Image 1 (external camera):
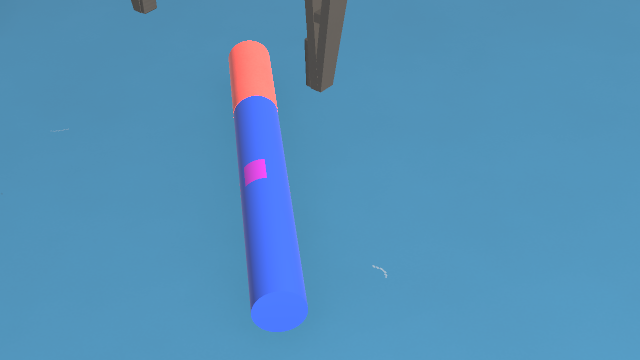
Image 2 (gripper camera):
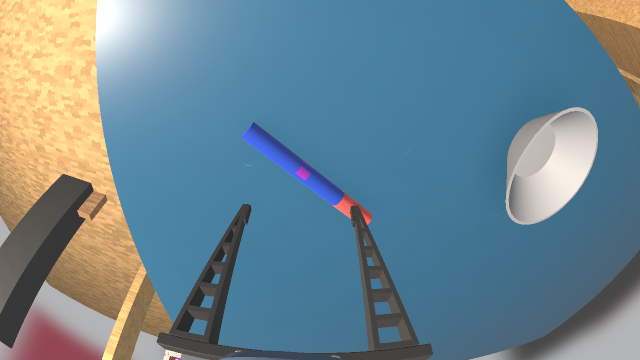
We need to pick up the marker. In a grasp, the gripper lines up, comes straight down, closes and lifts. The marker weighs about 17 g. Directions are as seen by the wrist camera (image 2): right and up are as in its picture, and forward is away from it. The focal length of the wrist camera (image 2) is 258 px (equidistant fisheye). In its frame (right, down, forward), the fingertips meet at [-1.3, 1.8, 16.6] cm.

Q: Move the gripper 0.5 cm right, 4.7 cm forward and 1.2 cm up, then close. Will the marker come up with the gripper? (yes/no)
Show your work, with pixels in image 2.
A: Open fingertips: [271, 186] and [349, 187]
Their height above the table: 1.9 cm
Way in: clear.
Between the pads: nothing. They close 0.2 cm short of it.
Answer: no

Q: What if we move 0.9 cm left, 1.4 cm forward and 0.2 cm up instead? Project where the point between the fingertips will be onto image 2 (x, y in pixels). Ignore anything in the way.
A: [289, 202]

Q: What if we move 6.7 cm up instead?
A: [300, 106]
